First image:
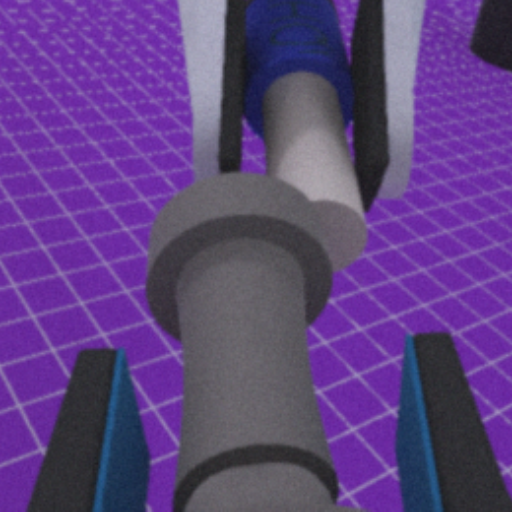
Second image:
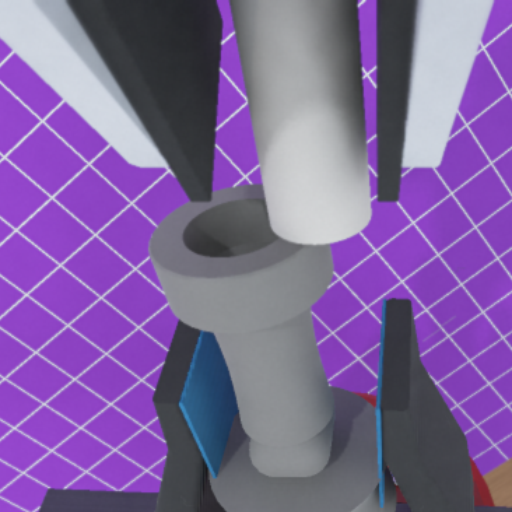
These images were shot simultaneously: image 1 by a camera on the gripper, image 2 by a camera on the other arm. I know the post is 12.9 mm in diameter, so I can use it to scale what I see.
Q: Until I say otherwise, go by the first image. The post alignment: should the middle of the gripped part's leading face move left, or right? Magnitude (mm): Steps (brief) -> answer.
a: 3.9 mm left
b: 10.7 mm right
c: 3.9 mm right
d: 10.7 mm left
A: Leading end at [237, 241], post at [319, 238]
Gap along the axis ≈ 0.6 mm
Pushed straight on, it lands at [237, 238]
Its miss has a component of 81.8 px left
Scale that way ≈ 7.61 px/mm
Offset = 81.8 / 7.61 = 10.7 mm
Final answer: b

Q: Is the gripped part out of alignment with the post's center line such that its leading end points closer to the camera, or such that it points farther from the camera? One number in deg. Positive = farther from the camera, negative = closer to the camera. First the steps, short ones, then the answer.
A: Leading end at [237, 241]
30 mm back along its center line: [253, 450]
If it were straight, that would be at [239, 451]
The difference has a component of 0.6 px farther from the camera
At about 6.68 px/mm, that's 0.6 / 6.68 = 0.1 mm
Its tail end leans asin(0.1 / 30) = 0° that way
Final answer: 0

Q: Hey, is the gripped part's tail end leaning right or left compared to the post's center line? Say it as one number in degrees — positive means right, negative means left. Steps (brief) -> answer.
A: Leading end at [237, 241]
30 mm back along its center line: [253, 450]
If it were straight, that would be at [239, 451]
The difference has a component of 13.6 px right
At about 10.24 px/mm, that's 13.6 / 10.24 = 1.3 mm
Its tail end leans asin(1.3 / 30) = 2° that way, so its leading end points left
Final answer: 2

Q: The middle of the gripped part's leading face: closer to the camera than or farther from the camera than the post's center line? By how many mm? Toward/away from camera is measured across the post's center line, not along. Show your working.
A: The first image: leading end at [237, 241], post at [319, 238]
The second image: leading end at [236, 226], post at [320, 216]
Let g be the gap along the axis, d the offset away from the first image's camera, and s the offset to the right in the first image
s ≈ -10.8 mm
In the first image it looks -1.1 mm out along the axis: 0.67 g + 0.74 d + 0.05 s = -1.1
In the second image it looks 0.1 mm out along the axis: 0.86 g - 0.5 d + 0.1 s = 0.1
Solving: g = 0.6 mm, d = -1.3 mm
Final answer: closer, 1.3 mm
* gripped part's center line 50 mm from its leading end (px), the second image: [303, 464]
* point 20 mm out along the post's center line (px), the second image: [335, 333]
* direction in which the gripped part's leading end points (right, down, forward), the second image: [-0.10, -0.74, -0.66]
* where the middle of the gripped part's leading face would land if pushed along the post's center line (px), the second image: [235, 221]
